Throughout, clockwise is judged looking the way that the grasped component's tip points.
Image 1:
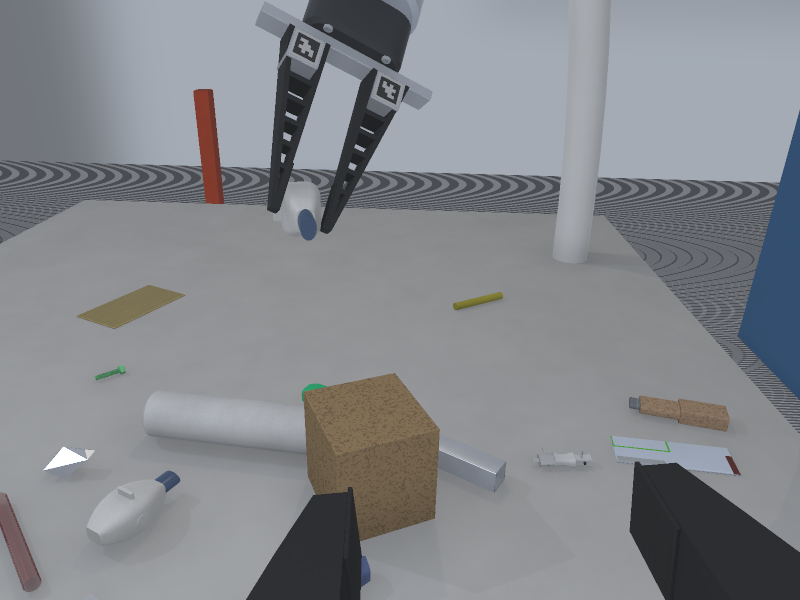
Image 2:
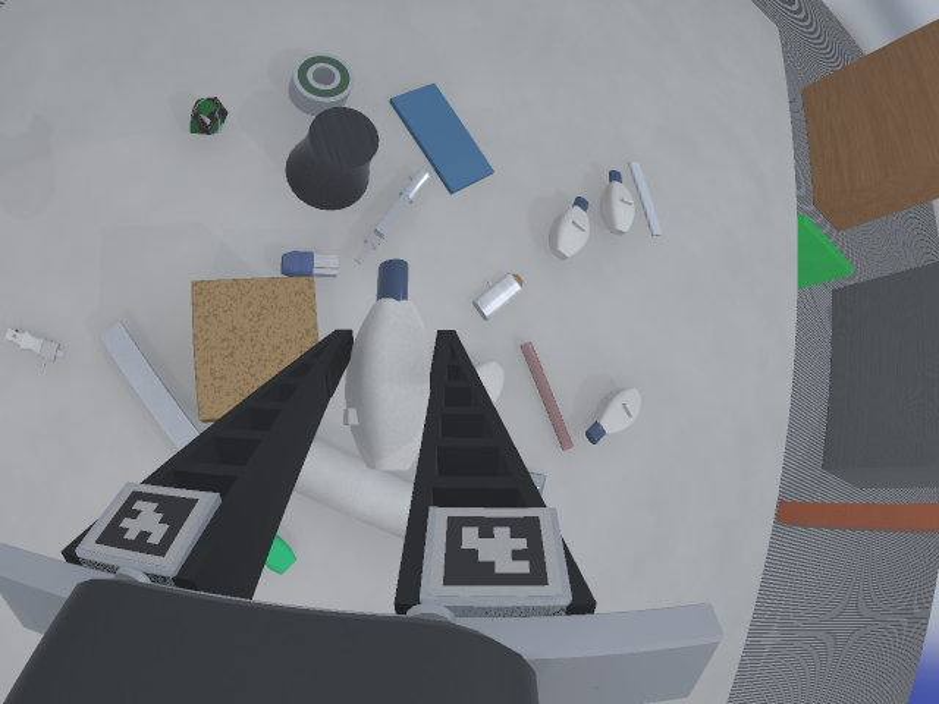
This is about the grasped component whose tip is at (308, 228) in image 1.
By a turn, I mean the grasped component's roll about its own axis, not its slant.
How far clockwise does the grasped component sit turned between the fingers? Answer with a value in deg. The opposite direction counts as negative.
26
